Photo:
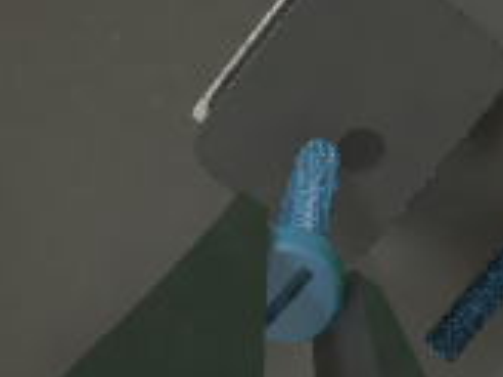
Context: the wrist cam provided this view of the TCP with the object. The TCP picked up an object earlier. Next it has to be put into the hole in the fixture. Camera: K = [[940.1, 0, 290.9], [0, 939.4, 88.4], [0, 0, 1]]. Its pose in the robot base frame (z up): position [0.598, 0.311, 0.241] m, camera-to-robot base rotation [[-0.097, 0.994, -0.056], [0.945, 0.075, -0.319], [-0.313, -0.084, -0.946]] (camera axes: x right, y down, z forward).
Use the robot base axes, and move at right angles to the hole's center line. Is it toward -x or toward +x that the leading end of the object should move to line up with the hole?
-x
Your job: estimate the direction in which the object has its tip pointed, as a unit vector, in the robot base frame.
[-0.36, -0.21, -0.91]
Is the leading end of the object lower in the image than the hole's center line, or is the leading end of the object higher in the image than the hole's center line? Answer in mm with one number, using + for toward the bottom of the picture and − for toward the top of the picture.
2
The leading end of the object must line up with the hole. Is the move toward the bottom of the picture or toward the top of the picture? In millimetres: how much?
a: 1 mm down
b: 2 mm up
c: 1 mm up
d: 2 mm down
b
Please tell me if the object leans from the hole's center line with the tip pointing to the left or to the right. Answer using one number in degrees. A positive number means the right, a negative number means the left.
7
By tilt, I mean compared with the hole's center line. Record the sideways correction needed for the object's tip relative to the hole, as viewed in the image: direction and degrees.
Left, 7°
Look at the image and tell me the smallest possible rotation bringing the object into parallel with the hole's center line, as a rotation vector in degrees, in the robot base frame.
[-6, -7, 4]
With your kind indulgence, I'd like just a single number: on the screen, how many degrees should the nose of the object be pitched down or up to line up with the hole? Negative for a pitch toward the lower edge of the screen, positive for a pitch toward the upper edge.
-7°
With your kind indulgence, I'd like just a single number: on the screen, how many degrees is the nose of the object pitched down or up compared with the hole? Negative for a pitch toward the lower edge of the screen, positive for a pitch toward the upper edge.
+7°
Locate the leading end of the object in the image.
(318, 159)
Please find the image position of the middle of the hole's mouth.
(361, 150)
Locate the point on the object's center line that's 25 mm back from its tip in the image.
(308, 203)
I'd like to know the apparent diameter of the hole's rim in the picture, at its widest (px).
48
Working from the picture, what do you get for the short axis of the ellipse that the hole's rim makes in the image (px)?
47
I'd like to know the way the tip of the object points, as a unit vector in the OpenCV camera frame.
[0.12, -0.29, 0.95]
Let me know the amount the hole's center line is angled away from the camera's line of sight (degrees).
15
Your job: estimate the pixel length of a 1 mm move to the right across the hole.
4.3
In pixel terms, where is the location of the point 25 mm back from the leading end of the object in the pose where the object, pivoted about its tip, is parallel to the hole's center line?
(323, 189)
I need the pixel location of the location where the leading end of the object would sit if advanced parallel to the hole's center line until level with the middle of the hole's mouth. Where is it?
(318, 158)
